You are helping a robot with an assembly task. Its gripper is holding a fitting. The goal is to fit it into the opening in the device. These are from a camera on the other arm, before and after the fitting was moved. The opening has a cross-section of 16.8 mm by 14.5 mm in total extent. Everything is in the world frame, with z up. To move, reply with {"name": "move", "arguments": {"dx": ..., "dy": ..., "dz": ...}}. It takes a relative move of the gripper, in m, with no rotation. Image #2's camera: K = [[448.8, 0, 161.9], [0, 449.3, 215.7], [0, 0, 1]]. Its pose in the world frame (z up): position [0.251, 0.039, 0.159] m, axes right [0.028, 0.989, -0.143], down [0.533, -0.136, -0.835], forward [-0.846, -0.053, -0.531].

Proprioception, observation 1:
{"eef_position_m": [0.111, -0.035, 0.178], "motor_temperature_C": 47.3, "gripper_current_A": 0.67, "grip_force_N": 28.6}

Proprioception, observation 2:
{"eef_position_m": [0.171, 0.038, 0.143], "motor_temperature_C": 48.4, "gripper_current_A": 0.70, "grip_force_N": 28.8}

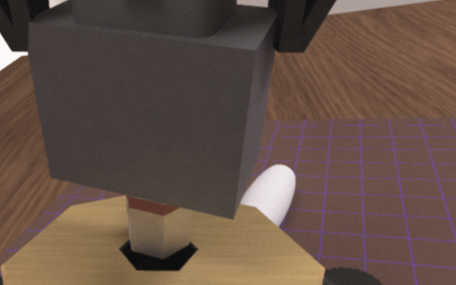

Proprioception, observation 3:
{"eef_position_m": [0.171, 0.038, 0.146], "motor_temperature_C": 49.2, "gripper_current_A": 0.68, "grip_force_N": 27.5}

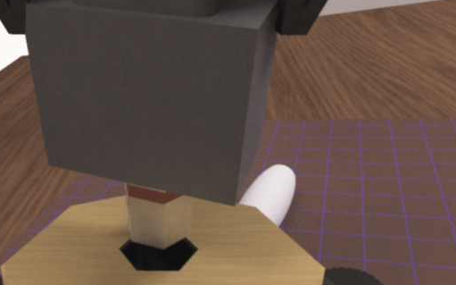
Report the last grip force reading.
27.5 N
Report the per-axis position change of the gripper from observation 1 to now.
[0.060, 0.073, -0.032]
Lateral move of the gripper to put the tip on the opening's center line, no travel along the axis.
{"name": "move", "arguments": {"dx": 0.002, "dy": 0.000, "dz": 0.000}}
